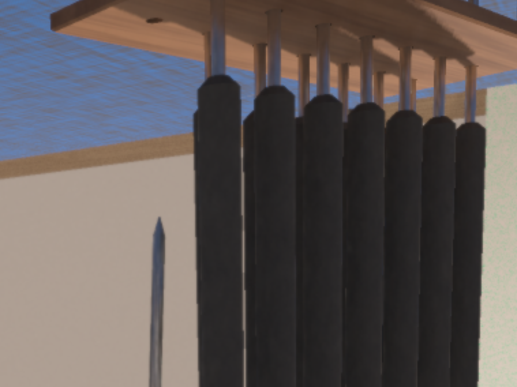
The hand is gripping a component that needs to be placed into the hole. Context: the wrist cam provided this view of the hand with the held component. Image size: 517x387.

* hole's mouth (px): (154, 20)
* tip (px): (159, 216)
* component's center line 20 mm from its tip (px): (156, 345)
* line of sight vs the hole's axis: 73 degrees
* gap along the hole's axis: 28.6 mm
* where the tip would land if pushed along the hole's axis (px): (154, 20)
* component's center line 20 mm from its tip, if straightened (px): (163, 345)
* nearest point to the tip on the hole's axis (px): (159, 216)

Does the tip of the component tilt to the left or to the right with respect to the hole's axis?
right

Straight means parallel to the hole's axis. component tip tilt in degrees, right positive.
3
